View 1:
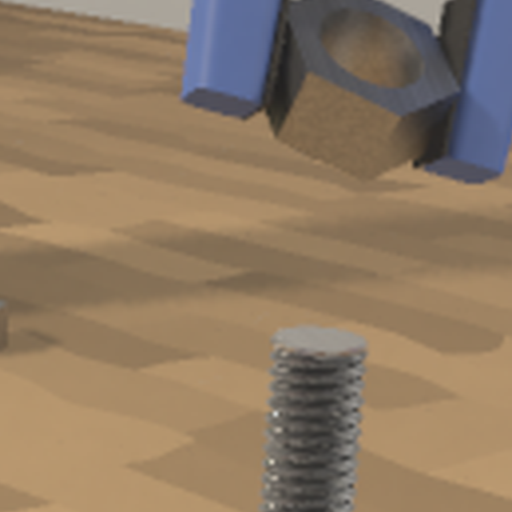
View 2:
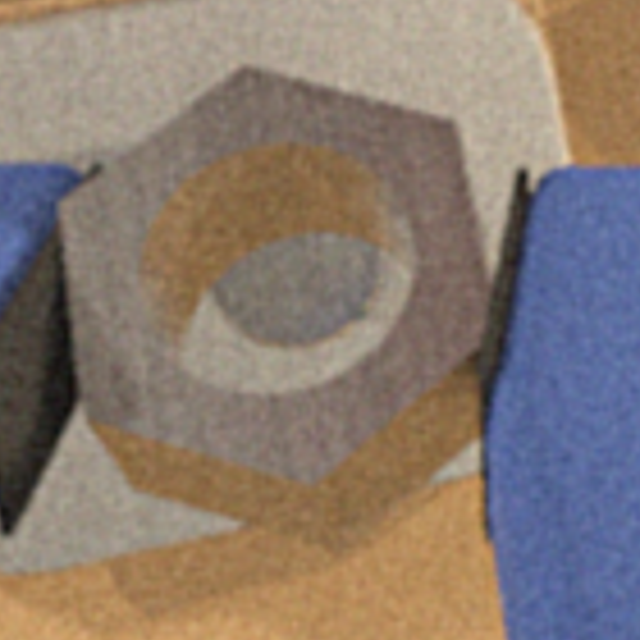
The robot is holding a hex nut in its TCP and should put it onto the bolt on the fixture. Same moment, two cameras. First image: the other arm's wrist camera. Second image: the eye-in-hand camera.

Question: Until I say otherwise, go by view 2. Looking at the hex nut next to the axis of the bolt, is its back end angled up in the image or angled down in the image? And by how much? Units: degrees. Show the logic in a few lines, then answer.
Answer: Leading end at (311, 348)
10 mm back along its center line: (277, 266)
If it were straight, that would be at (322, 384)
The difference has a component of 113.4 px up in the image
At about 21.26 px/mm, that's 113.4 / 21.26 = 5.3 mm
Its back end leans asin(5.3 / 10) = 32° that way, so its leading end points down in the image
Answer: up, 32°
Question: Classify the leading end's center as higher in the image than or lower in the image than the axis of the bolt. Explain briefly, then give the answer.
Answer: Leading end at (311, 348), bolt at (294, 257)
Gap along the axis ≈ 25.9 mm
Pushed straight on, it lands at (289, 278)
Its miss has a component of 20.8 px down in the image
Scale that way ≈ 16.05 px/mm
Offset = 20.8 / 16.05 = 1.3 mm
Answer: lower
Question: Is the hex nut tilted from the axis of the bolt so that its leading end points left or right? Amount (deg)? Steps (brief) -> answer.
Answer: Leading end at (311, 348)
10 mm back along its center line: (277, 266)
If it were straight, that would be at (322, 384)
The difference has a component of 41.6 px left
At about 21.77 px/mm, that's 41.6 / 21.77 = 1.9 mm
Its back end leans asin(1.9 / 10) = 11° that way, so its leading end points right
Answer: right, 11°
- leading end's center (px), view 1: (336, 115)
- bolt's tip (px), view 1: (320, 337)
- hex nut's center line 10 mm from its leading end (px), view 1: (370, 48)
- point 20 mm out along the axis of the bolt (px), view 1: (332, 169)
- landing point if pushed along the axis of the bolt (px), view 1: (319, 335)
